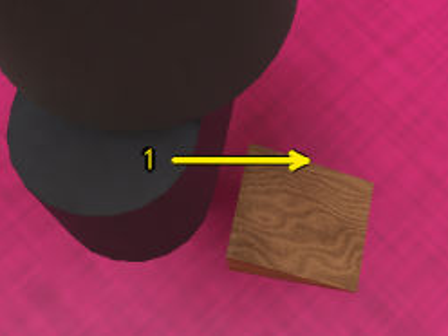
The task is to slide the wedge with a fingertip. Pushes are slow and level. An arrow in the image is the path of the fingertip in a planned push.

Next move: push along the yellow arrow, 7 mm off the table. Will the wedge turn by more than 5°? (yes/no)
yes

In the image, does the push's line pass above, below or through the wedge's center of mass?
Above it

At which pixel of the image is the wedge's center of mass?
(286, 218)

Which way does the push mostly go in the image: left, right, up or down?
right

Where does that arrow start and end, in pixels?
From (174, 160) to (306, 160)
